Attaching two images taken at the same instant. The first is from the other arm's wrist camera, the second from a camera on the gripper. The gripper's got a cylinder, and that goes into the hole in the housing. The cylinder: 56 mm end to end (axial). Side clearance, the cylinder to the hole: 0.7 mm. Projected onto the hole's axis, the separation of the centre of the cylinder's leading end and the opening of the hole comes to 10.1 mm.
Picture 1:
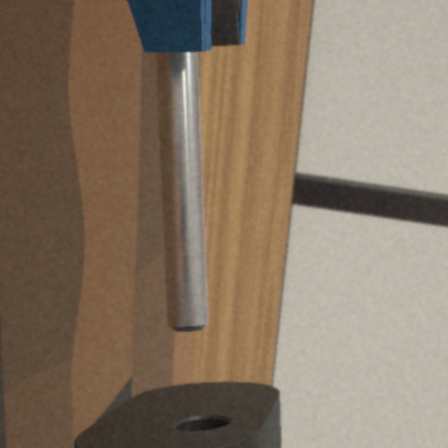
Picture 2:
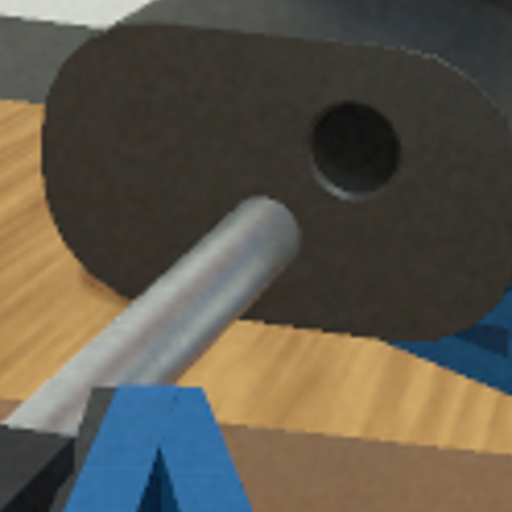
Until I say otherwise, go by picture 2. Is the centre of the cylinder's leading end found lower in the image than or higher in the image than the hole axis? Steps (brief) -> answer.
Tip at (268, 230), hole at (352, 151)
Gap along the axis ≈ 10.1 mm
Pushed straight in, it lands at (327, 172)
Its miss has a component of 23.7 px toward the bottom of the picture
Scale that way ≈ 15.51 px/mm
Offset = 23.7 / 15.51 = 1.5 mm
=> lower
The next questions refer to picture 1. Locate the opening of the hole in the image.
(202, 422)
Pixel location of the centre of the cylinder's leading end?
(188, 329)
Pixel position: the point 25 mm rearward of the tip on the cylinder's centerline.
(178, 100)
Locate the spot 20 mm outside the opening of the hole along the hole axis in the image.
(195, 240)
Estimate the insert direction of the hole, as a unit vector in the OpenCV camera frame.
[0.01, 1.00, 0.09]
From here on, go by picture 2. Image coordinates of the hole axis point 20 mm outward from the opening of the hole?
(229, 273)
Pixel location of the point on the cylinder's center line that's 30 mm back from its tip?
(15, 479)
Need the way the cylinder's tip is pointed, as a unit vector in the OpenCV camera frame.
[0.28, -0.16, 0.95]
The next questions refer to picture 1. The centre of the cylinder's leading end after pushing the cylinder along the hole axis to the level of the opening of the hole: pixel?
(191, 418)
